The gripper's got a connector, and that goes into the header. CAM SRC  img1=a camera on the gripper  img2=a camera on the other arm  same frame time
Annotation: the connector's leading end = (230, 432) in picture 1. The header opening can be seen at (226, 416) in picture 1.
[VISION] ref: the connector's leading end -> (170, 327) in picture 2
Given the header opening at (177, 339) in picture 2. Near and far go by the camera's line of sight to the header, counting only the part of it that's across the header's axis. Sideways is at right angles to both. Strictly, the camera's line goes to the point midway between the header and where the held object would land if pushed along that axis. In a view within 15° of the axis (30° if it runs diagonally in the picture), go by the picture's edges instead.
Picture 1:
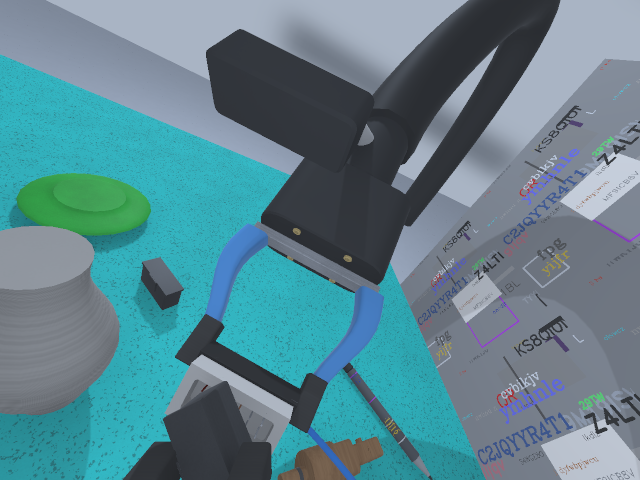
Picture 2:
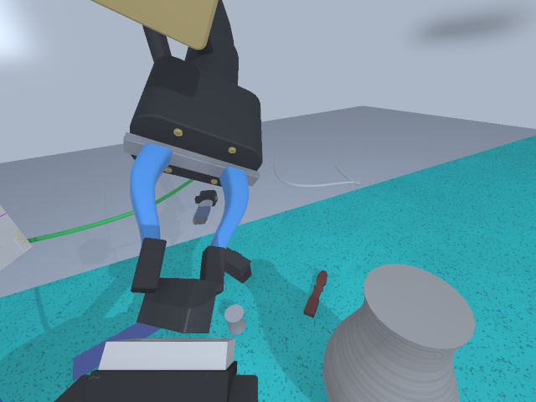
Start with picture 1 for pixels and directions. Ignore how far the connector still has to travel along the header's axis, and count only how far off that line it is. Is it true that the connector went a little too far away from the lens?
Yes
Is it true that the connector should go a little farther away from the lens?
No
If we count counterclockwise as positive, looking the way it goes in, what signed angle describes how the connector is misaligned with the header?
-35°
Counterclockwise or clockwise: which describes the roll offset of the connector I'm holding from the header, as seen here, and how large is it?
Clockwise, 35°.
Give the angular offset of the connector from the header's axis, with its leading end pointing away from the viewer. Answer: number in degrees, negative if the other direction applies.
3
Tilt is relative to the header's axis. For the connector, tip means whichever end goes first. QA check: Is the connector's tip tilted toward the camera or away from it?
The tip is tilted 3° away from the camera.
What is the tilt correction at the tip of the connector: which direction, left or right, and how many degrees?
Left, 6°
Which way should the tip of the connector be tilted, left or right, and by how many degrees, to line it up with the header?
Left, 6 degrees
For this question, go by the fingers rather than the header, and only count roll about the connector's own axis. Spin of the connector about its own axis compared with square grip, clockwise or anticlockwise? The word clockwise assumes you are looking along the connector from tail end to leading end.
Anticlockwise
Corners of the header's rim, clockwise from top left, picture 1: (195, 378), (275, 424), (258, 455), (179, 408)
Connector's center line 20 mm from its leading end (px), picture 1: (205, 466)
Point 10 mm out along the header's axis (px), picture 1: (217, 432)
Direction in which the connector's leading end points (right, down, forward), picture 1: [0.10, 0.13, 0.99]
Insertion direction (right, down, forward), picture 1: [0.04, 0.03, 1.00]
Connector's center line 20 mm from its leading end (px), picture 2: (181, 282)
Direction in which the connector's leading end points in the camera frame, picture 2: [-0.10, 0.90, -0.43]
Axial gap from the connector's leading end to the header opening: 5.0 mm
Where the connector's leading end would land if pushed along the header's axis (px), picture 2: (168, 339)
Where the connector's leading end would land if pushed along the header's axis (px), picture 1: (234, 424)
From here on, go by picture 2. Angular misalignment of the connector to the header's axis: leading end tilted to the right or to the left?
Left
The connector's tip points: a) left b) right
a
